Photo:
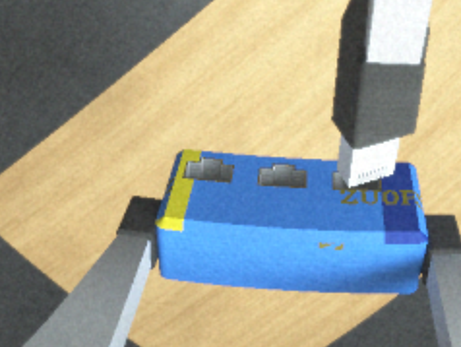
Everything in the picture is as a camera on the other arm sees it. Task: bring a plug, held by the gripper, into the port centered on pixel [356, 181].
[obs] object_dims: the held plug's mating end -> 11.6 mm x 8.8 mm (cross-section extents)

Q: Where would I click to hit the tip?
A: [364, 172]

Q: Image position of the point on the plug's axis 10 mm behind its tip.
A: [369, 142]

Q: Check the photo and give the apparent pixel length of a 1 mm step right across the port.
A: 3.8

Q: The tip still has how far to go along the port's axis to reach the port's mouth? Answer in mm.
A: 14.5 mm

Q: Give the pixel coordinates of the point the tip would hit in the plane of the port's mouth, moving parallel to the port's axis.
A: [359, 215]

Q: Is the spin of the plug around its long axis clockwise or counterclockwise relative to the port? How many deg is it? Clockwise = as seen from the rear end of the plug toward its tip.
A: counterclockwise, 25 degrees

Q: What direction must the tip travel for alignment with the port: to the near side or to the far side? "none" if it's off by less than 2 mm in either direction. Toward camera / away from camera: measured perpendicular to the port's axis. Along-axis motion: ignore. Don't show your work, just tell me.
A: far side

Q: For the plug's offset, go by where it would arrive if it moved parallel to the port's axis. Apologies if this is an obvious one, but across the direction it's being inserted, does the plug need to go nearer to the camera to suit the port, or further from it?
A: further

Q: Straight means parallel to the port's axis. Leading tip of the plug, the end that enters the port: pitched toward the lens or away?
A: Away

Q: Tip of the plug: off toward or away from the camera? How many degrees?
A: Away, 7°

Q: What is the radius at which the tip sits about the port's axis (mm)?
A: 14.0 mm
